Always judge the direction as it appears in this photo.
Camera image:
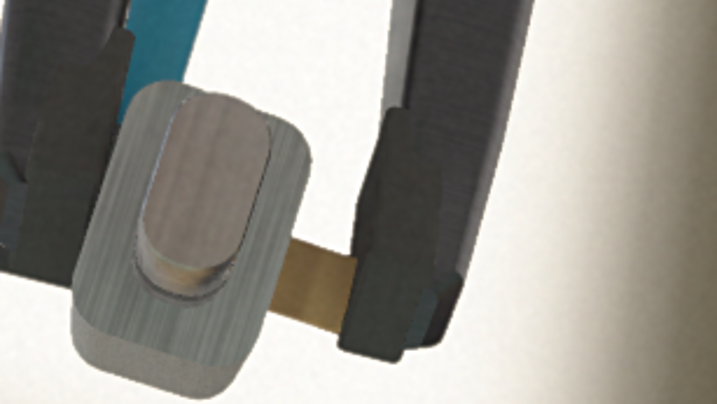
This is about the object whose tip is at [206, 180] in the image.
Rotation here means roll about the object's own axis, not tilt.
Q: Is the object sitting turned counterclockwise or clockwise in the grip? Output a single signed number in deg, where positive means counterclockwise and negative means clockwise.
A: -4.7
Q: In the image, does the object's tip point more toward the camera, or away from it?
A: Toward
